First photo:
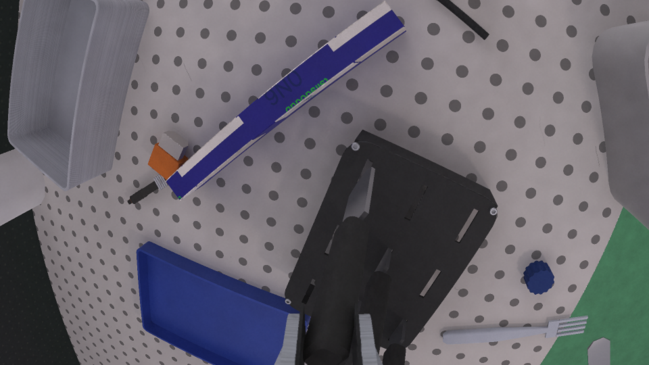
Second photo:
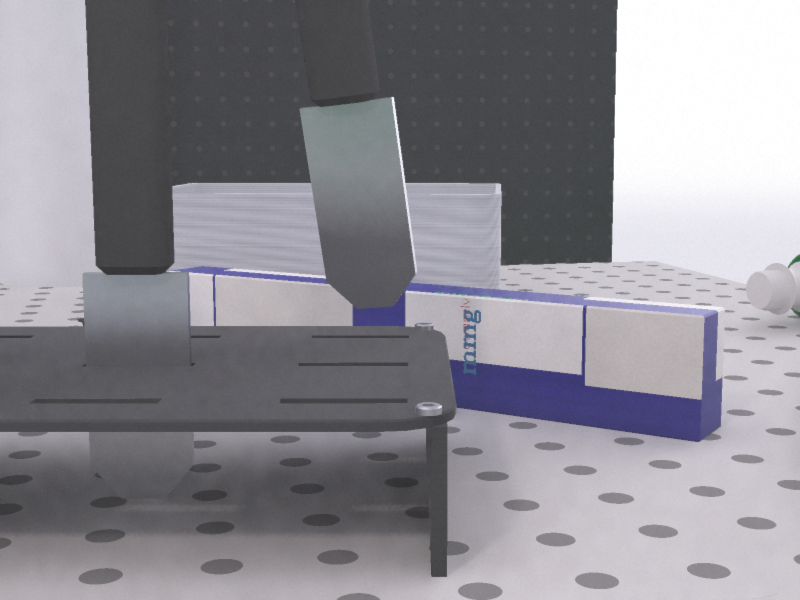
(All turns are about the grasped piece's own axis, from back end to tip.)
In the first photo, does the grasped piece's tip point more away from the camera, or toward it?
Away

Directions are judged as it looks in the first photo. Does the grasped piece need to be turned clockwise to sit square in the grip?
No
